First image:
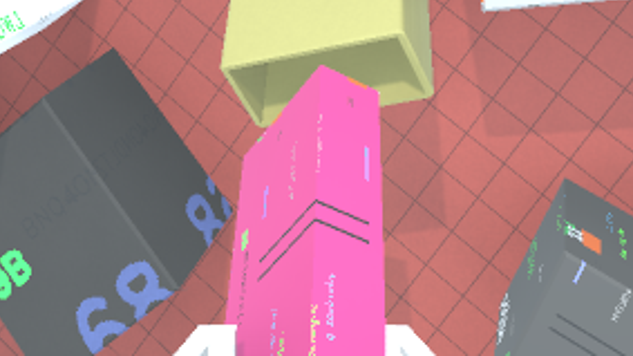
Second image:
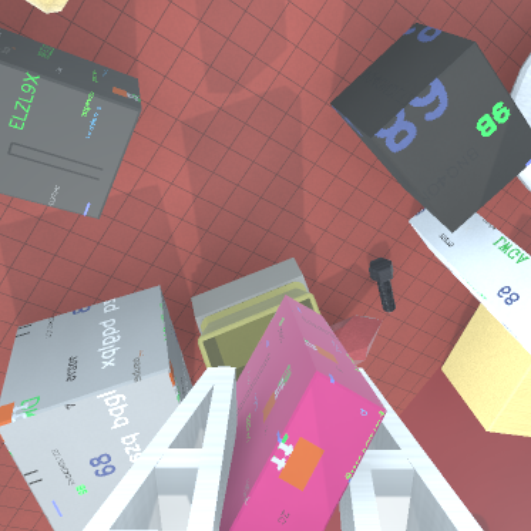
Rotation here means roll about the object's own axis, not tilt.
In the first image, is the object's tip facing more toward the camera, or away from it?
Away

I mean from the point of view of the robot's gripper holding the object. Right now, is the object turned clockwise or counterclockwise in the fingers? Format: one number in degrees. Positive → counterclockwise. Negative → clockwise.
-29

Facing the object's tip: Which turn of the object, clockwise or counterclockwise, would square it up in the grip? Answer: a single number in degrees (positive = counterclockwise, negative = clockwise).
-29
